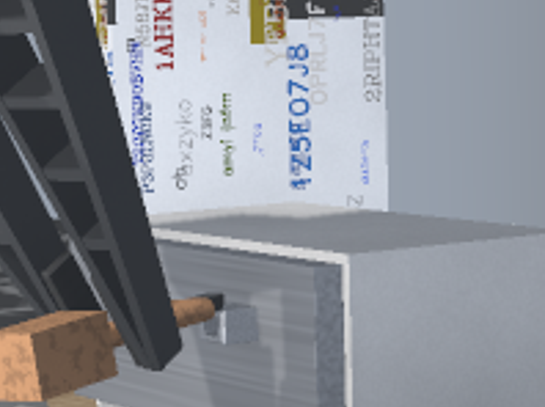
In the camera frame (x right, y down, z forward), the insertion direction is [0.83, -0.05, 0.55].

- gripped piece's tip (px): (215, 301)
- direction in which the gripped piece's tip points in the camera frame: [0.67, -0.17, 0.72]
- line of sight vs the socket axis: 59°

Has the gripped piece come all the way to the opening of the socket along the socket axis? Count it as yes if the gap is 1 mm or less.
yes
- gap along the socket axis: 0.7 mm
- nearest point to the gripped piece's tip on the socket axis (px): (207, 326)

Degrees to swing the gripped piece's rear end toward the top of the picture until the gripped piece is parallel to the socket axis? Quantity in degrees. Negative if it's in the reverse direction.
8

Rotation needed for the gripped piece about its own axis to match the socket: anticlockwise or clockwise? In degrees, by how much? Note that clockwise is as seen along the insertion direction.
Hard to tell from this view: probably between 16° clockwise and 27° anticlockwise. A closer look or another angle would help.

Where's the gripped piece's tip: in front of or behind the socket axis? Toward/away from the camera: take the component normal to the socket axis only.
in front

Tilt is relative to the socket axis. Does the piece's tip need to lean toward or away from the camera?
It needs to lean toward the camera.

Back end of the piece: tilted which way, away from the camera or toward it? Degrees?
Toward the camera, 13°
